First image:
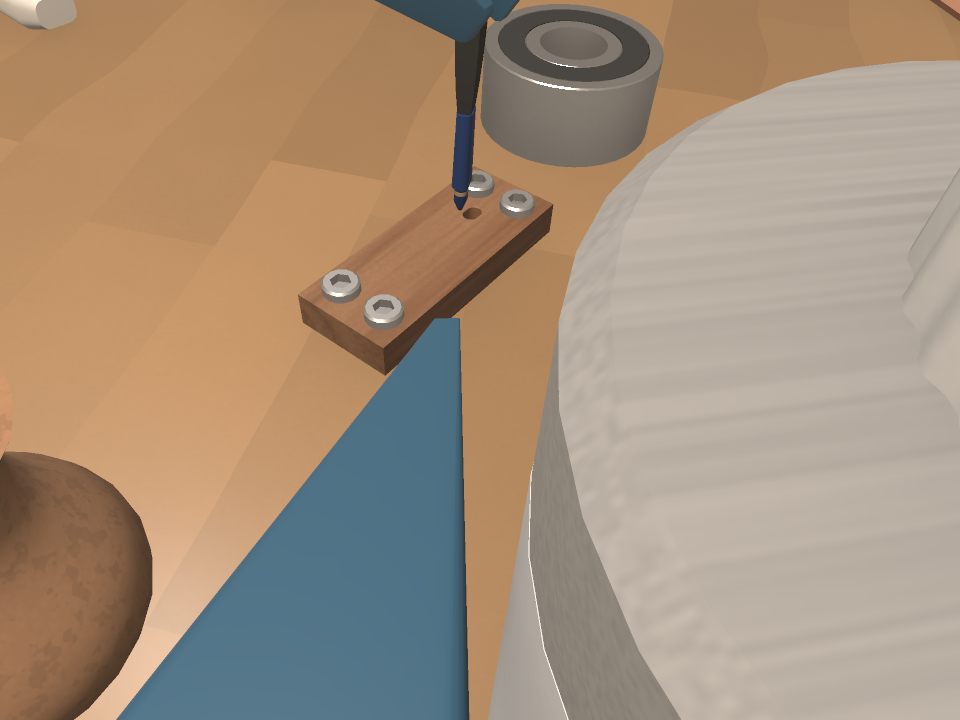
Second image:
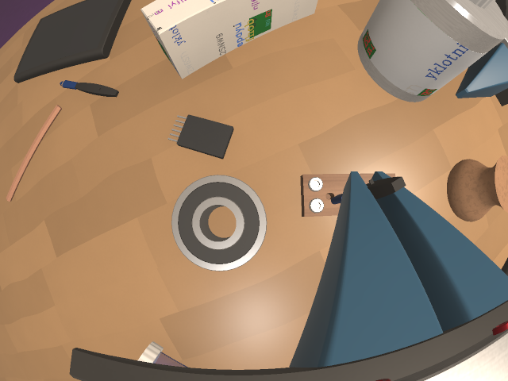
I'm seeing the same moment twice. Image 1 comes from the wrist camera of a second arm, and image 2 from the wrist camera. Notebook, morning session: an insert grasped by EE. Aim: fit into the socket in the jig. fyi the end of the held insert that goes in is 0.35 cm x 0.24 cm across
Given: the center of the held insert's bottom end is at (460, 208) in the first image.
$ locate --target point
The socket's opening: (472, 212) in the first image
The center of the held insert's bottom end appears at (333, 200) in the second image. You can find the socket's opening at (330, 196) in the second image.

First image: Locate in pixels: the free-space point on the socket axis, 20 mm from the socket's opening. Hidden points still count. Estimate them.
(476, 117)
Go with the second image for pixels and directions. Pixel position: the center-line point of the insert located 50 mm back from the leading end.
(383, 188)
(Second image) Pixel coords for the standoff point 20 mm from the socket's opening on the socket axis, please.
(345, 191)
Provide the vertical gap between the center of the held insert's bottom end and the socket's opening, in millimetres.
1 mm
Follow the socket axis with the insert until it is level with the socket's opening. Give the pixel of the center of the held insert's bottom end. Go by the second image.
(332, 200)
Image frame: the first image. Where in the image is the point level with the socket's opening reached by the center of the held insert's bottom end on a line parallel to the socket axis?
(460, 211)
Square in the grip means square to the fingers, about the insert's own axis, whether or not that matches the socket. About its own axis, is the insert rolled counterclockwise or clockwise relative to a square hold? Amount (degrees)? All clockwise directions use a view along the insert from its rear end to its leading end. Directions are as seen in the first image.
counterclockwise, 25 degrees
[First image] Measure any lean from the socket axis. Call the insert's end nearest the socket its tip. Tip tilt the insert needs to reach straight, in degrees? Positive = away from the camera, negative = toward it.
+2°
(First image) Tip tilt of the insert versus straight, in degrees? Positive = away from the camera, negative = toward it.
-2°
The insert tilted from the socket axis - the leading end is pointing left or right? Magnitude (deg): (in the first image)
left, 1 degree
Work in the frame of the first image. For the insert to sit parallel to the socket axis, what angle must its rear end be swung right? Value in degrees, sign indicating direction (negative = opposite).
-1
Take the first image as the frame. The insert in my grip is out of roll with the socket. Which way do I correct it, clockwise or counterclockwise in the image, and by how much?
Clockwise, by 25°.
